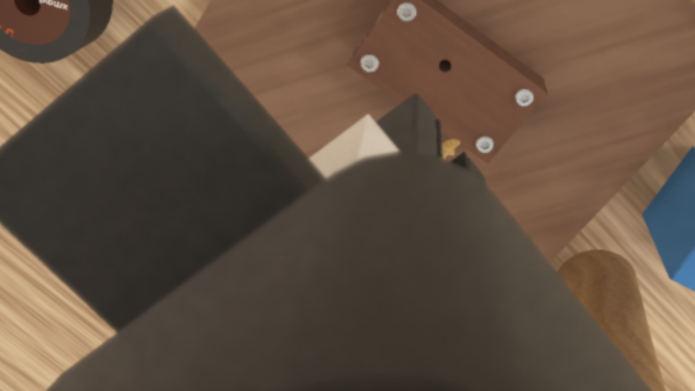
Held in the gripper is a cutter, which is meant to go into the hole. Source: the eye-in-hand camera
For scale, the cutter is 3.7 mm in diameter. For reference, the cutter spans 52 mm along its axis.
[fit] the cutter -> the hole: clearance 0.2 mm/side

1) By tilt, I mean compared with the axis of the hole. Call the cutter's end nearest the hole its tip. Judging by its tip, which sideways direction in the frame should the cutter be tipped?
Left

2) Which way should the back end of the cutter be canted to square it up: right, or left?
It should be canted right.

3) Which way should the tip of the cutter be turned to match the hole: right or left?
Left

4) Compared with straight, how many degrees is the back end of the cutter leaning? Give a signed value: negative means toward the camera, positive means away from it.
-11°

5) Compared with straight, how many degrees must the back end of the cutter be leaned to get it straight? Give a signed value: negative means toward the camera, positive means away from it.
+11°

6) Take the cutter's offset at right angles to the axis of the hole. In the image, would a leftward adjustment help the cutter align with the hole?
Yes

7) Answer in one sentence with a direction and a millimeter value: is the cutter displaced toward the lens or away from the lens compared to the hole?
It is displaced 3.1 mm toward the lens.

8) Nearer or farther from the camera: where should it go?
farther
